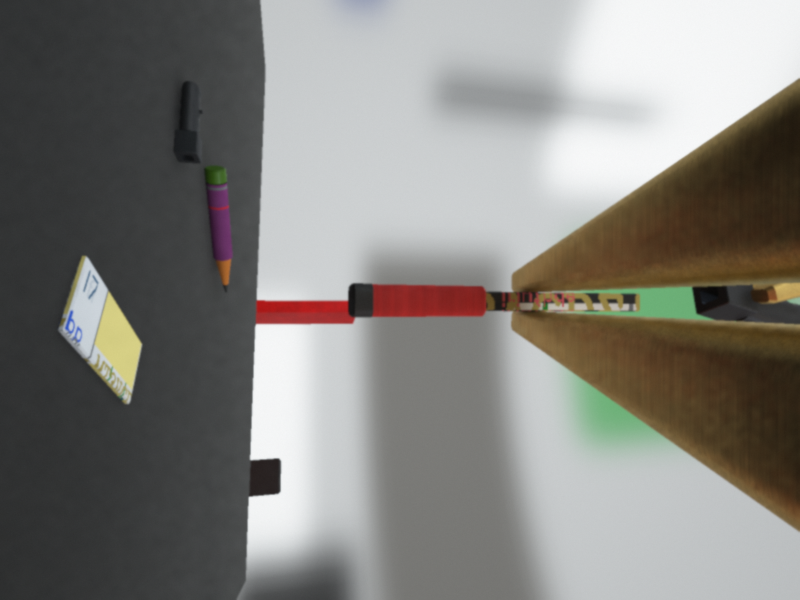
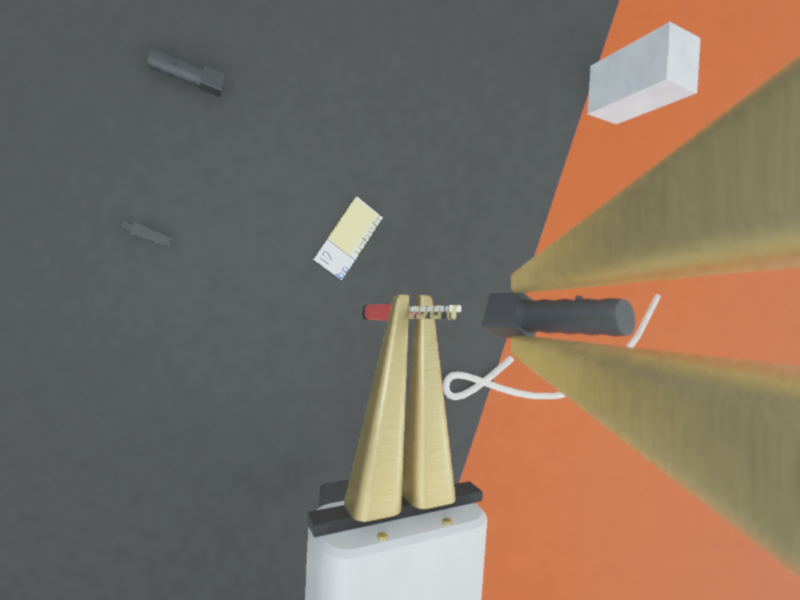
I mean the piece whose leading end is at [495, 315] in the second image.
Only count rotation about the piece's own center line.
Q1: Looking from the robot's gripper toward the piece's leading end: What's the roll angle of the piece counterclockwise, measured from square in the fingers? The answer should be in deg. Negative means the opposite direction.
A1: -22
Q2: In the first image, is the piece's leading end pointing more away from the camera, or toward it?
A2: toward
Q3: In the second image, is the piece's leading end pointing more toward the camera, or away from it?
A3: away
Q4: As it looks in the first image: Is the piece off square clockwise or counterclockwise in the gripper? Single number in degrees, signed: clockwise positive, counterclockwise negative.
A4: -22
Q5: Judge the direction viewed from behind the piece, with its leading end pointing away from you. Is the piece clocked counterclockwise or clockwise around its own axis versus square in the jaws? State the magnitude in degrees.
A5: clockwise, 22°
